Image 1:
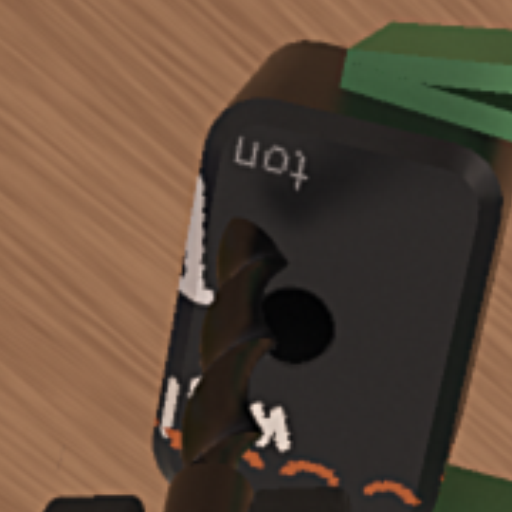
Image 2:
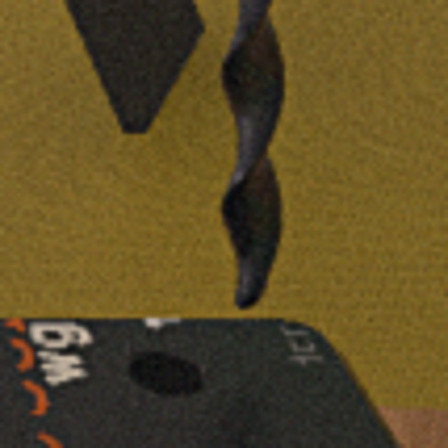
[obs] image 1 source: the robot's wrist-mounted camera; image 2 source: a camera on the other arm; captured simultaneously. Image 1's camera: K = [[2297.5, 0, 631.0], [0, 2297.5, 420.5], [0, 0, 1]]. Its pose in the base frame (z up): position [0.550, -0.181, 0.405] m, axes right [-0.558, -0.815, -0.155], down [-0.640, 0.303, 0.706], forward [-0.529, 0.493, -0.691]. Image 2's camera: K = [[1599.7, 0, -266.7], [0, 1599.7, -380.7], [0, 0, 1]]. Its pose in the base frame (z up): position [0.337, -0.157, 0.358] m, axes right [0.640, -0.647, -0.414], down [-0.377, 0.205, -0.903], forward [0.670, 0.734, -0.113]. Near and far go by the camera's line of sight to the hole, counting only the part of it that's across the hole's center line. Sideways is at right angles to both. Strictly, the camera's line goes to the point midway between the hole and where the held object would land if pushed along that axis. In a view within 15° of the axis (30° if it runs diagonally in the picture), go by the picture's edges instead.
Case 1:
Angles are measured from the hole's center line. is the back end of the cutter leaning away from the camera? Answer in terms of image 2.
no
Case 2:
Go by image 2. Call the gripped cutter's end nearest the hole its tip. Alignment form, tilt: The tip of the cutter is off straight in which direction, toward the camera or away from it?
The tip is off straight by 9.1° away from the camera.
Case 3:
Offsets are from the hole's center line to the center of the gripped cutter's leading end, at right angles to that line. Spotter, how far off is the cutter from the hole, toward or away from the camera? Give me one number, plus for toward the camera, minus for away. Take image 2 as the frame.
-7.2 mm
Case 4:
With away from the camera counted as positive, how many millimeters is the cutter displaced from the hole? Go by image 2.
7.2 mm
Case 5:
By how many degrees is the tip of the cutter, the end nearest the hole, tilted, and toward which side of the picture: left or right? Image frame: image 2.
2.1° to the right
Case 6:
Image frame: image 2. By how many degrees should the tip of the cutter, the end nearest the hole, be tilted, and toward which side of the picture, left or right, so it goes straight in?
2.1° to the left
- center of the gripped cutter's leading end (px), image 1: (255, 243)
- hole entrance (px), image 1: (292, 327)
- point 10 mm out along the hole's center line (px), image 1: (273, 362)
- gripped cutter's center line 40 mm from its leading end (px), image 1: (220, 444)
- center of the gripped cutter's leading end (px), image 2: (250, 291)
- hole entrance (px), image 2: (166, 371)
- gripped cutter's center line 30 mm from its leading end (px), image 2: (252, 54)
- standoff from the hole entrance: 7.0 mm
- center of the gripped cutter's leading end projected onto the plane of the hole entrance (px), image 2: (247, 348)
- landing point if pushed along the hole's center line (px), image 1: (269, 221)
